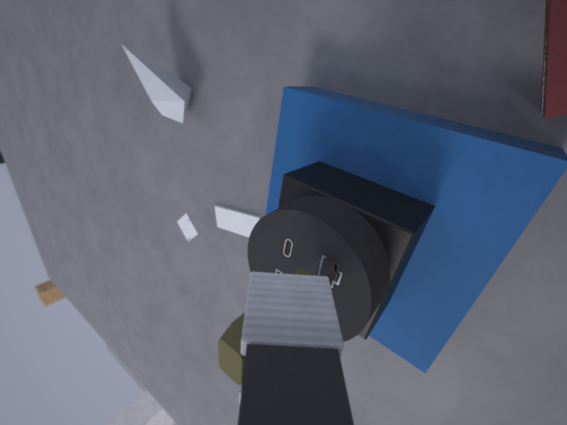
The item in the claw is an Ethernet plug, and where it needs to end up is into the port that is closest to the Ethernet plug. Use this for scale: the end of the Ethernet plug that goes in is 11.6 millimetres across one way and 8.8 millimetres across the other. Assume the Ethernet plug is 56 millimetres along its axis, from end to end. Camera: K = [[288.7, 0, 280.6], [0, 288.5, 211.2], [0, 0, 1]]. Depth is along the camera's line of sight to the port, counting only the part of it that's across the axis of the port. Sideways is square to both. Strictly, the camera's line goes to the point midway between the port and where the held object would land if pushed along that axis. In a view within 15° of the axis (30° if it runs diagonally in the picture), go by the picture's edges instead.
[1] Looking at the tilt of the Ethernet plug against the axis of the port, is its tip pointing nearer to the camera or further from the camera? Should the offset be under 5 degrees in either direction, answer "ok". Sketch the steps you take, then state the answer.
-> Tip at x=326, y=271
50 mm back along its center line: x=245, y=347
If it were straight, that would be at x=245, y=347
The difference has a component of 0.0 px nearer to the camera
At about 1.59 px/mm, that's 0.0 / 1.59 = 0.0 mm
Its rear end leans asin(0.0 / 50) = 0° that way
Final answer: ok
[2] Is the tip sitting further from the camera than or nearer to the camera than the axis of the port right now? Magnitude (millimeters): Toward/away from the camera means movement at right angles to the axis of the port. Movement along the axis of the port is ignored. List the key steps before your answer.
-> Tip at x=326, y=271, port at x=327, y=271
Gap along the axis ≈ 1.1 mm
Pushed straight in, it lands at x=327, y=270
Its miss has a component of 1.3 px nearer to the camera
Scale that way ≈ 1.69 px/mm
Offset = 1.3 / 1.69 = 0.8 mm
Final answer: 0.8 mm nearer
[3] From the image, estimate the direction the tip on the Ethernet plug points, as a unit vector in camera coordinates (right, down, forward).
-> [0.61, -0.32, 0.73]
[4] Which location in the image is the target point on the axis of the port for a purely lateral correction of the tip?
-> x=326, y=272
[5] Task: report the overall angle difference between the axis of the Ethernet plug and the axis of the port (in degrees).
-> 0
